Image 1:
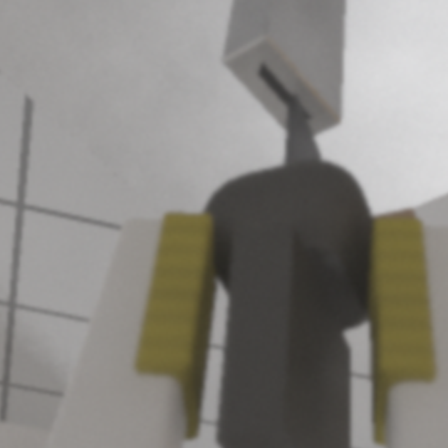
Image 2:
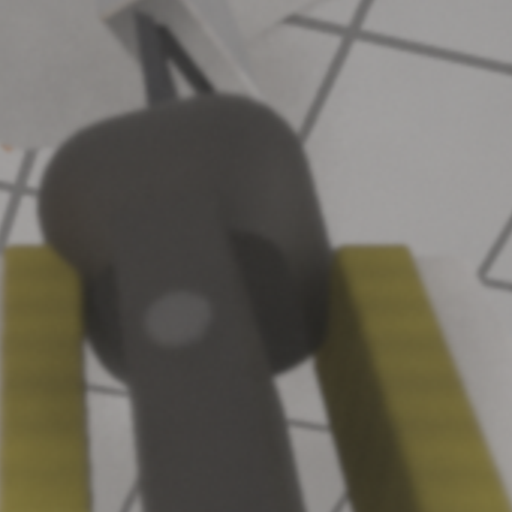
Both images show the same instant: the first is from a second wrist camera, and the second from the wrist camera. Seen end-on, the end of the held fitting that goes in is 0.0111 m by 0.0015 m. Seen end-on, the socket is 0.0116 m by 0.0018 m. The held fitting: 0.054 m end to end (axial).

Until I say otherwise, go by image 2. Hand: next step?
Swing the held fitting's back end 2° right and 2° toward the camera, pivoting on its tip. Roll it 17° counterclockwise, as seen from its back end. Shift the held fitting 2 mm right and 3 mm away from the camera. Then push it straight in.
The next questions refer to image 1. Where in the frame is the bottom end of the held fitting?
[303, 124]
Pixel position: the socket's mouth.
[283, 94]
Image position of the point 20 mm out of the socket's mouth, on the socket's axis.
[271, 200]
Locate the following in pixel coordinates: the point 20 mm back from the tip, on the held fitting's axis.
[299, 229]
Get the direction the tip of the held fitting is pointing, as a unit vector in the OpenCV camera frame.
[0.02, -0.69, 0.72]
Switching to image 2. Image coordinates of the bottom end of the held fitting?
[157, 55]
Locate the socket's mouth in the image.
[184, 63]
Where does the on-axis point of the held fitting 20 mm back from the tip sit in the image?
[184, 209]
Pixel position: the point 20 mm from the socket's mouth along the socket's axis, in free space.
[221, 203]
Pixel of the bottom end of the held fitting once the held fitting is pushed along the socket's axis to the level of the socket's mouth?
[154, 38]
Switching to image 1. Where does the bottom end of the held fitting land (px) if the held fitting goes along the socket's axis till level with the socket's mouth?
[304, 110]
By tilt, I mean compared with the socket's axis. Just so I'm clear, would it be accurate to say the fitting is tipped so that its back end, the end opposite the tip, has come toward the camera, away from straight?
Yes
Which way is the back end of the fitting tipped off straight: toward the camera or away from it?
The back end is tipped toward the camera.
